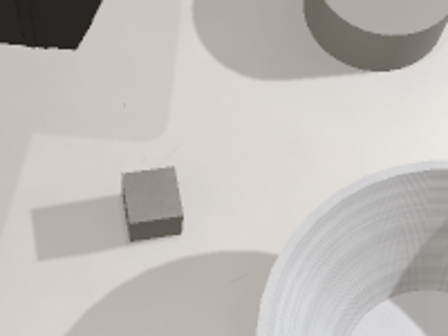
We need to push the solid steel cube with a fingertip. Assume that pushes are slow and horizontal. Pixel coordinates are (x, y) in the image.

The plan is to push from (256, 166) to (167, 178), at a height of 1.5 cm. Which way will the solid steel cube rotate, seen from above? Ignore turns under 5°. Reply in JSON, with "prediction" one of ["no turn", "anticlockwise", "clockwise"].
{"prediction": "anticlockwise"}
